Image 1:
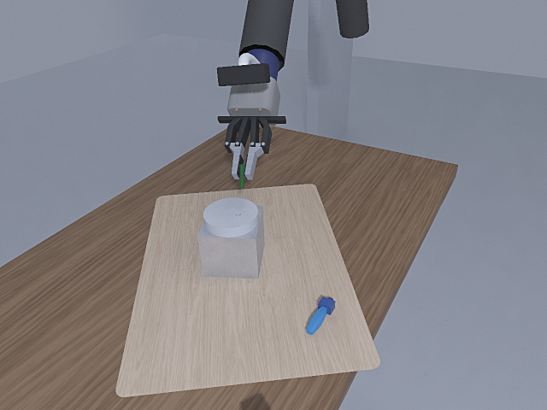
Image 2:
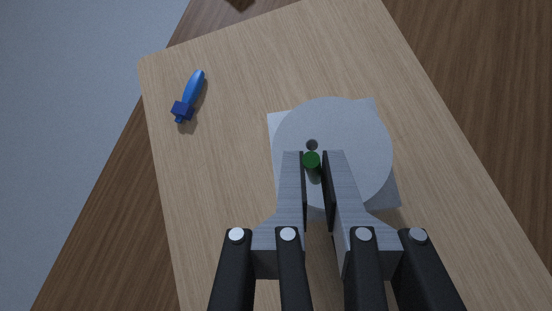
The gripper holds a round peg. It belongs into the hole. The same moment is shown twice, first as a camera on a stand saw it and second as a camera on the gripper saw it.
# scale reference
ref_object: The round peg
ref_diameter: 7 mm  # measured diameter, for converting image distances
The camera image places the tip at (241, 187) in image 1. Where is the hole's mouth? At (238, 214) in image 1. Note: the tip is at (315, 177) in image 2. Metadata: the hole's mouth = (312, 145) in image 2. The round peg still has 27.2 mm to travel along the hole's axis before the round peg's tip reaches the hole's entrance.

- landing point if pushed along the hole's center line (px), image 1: (243, 203)
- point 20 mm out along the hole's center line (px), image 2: (312, 133)

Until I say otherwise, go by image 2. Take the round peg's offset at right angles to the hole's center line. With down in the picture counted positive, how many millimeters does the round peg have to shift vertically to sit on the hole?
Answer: -27.3 mm
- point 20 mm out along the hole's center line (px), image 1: (236, 201)
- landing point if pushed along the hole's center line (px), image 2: (314, 187)
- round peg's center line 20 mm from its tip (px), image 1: (242, 174)

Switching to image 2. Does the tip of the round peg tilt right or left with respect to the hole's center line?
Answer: right

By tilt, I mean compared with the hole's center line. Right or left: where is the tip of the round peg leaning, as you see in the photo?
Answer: right
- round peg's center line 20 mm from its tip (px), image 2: (313, 168)
